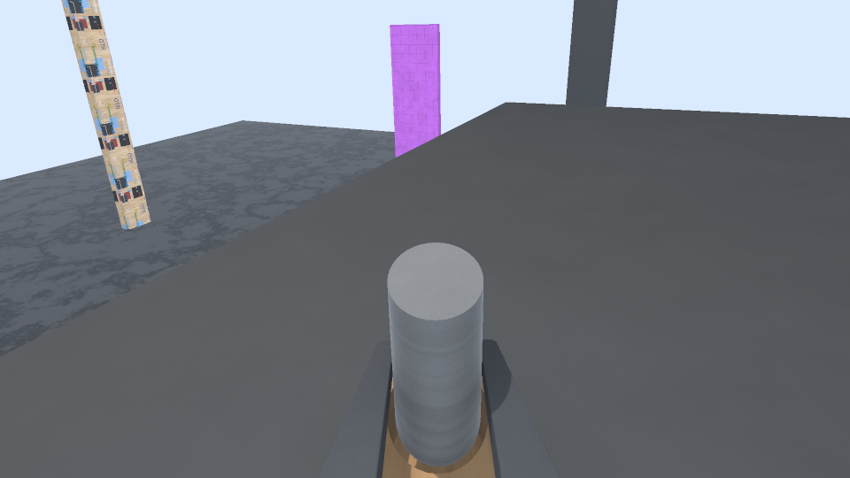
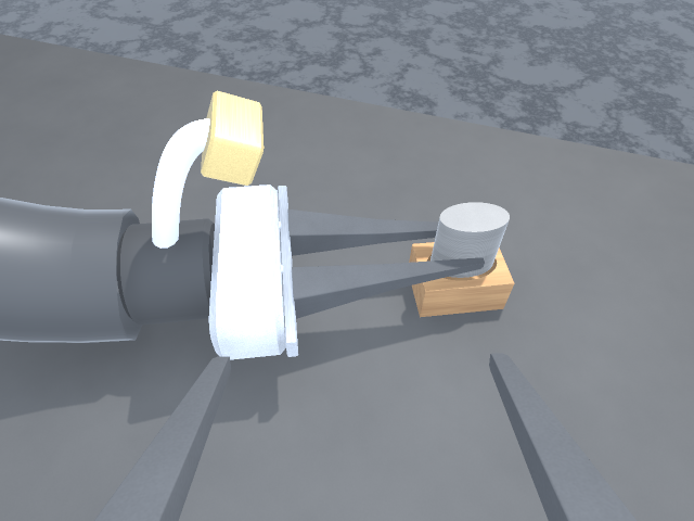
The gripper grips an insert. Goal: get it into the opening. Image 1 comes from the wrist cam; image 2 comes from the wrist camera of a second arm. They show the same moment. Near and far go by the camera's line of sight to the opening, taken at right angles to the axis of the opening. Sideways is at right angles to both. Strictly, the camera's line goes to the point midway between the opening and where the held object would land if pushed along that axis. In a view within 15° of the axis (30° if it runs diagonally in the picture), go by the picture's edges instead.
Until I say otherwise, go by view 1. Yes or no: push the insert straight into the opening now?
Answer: Yes. It's lined up and straight, so guide it straight in.
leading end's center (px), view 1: [437, 407]
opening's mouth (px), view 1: [437, 407]
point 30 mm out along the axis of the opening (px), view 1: [435, 317]
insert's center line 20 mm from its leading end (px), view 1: [436, 349]
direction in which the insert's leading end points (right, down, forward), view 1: [0.02, 0.92, 0.38]
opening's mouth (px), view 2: [461, 262]
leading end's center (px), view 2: [461, 262]
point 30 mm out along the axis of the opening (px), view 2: [471, 231]
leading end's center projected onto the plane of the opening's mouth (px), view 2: [461, 262]
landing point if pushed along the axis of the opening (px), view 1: [437, 408]
